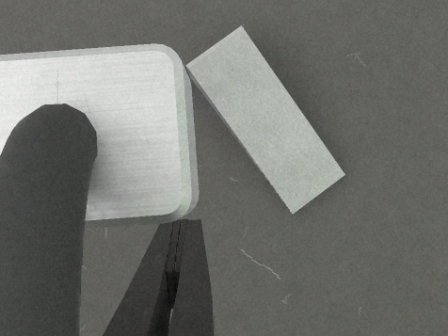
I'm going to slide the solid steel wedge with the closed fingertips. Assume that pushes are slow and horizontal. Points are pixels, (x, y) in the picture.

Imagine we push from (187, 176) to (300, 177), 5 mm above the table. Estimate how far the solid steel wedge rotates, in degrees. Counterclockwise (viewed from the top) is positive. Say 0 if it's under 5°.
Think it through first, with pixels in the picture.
In the picture, it goes mostly right.
The center of mass is at (253, 104).
The push's line passes below the center of mass.
Pushing right, below the center of mass, turns it counterclockwise.
Answer: 20
